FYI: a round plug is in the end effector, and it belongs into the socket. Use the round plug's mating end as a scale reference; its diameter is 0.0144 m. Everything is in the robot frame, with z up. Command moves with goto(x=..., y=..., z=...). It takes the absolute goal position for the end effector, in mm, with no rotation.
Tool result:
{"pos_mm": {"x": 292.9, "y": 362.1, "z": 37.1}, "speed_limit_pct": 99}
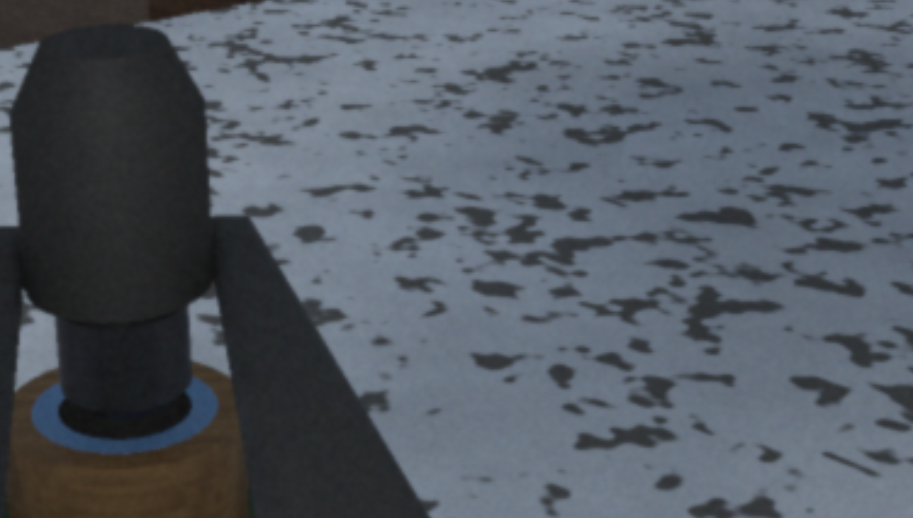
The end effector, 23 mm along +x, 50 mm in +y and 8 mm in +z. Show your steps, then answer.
Now at {"x": 292.9, "y": 362.1, "z": 37.1}
Move by {"x": 23.0, "y": 50.0, "z": 8.0}
x: 292.9 + 23.0 = 315.9
y: 362.1 + 50.0 = 412.1
z: 37.1 + 8.0 = 45.1
Final answer: goto(x=315.9, y=412.1, z=45.1)
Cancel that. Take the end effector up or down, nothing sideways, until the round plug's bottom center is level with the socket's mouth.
goto(x=292.9, y=362.1, z=34.0)
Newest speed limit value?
99%
